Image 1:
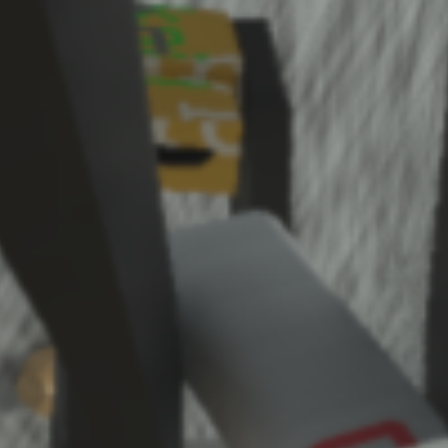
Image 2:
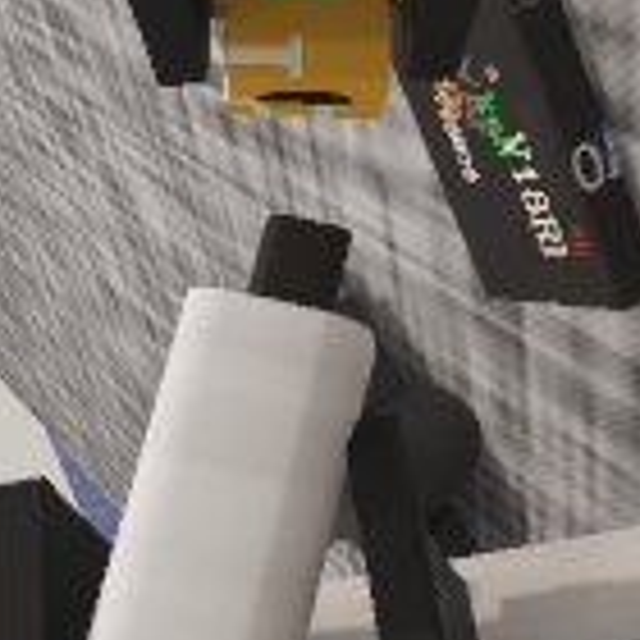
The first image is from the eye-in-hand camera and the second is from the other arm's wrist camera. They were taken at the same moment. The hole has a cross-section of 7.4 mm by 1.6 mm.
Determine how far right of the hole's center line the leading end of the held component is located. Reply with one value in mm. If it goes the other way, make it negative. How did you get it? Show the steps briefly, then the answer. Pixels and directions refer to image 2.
Tip at (310, 221), hole at (305, 97)
Gap along the axis ≈ 11.5 mm
Pushed straight in, it lands at (308, 84)
Its miss has a component of 2.8 px right
Scale that way ≈ 12.61 px/mm
Offset = 2.8 / 12.61 = 0.2 mm
So: 0.2
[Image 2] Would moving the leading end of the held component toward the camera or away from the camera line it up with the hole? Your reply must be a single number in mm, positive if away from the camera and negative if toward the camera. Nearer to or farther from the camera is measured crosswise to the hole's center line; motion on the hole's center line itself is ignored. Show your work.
Image 2: tip at (310, 221), hole at (305, 97)
Image 1: tip at (186, 239), hole at (175, 156)
Let g be the gap along the axis, d the offset away from image 2's camera, and s the offset to the right in image 2
s ≈ 0.2 mm
In image 2 it looks 9.2 mm out along the axis: 0.89 g + 0.45 d = 9.2
In image 1 it looks 7.0 mm out along the axis: 0.43 g - 0.89 d - 0.15 s = 7.0
Solving: g = 11.5 mm, d = -2.3 mm
So: 2.3
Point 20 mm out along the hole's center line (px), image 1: (197, 263)
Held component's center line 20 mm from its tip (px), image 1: (267, 351)
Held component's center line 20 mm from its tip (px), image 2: (242, 479)
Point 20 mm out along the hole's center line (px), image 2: (308, 338)
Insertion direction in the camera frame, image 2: [-0.02, -0.96, 0.29]
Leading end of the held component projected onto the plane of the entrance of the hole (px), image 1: (174, 180)
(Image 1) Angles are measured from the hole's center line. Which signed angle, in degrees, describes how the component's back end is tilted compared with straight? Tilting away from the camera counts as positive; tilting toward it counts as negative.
+2°
